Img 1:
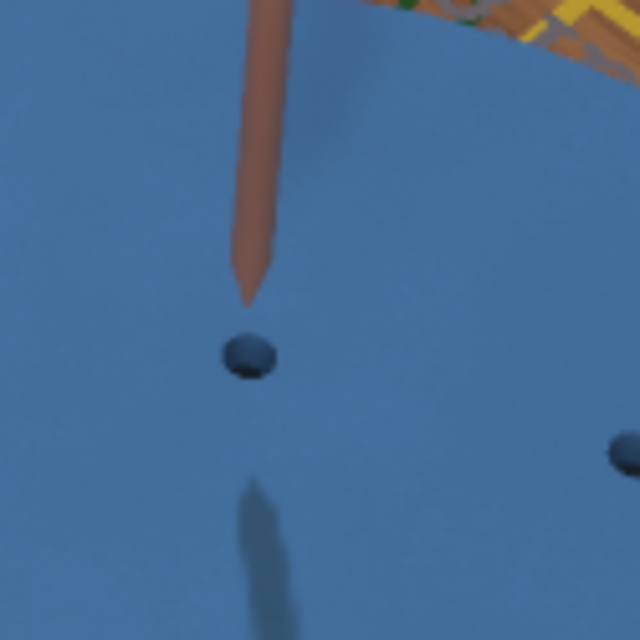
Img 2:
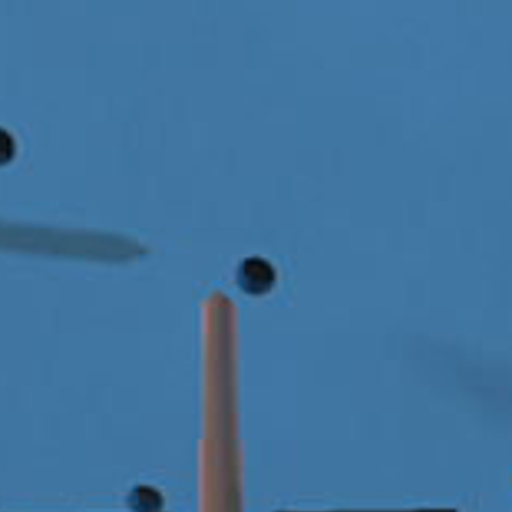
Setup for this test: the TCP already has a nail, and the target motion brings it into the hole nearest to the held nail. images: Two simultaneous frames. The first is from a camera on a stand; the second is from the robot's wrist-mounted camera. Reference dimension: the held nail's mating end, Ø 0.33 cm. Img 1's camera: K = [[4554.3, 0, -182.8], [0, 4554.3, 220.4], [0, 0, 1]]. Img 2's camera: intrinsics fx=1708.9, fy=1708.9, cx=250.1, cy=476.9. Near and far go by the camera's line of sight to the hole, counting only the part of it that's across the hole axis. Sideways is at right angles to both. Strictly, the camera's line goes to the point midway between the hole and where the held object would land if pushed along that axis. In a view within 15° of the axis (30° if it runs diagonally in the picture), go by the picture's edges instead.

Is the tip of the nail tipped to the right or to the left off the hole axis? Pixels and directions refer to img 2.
left
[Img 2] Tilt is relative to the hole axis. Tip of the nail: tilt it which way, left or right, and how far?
10.0° to the right
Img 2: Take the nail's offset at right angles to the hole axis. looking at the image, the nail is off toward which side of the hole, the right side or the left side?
the left side
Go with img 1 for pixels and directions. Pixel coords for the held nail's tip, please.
[247, 305]
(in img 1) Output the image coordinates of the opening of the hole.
[249, 356]
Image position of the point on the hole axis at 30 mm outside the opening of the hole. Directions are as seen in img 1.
[284, 122]
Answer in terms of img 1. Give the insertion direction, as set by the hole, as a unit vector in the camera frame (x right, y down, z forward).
[-0.01, 0.61, 0.79]
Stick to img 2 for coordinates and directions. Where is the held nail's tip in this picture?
[217, 292]
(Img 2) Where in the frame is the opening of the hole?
[255, 276]
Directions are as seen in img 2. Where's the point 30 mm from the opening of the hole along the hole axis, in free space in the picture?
[203, 379]
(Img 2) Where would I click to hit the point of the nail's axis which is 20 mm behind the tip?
[218, 366]
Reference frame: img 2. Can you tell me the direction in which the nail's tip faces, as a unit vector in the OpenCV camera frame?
[-0.02, -0.44, 0.90]
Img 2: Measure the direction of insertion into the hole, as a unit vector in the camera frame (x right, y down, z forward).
[0.17, -0.43, 0.89]
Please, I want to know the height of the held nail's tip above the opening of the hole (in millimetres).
10
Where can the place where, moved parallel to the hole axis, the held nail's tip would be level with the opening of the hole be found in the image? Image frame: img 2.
[234, 261]
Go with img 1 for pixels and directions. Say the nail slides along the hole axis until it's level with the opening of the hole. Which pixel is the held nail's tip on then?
[236, 381]
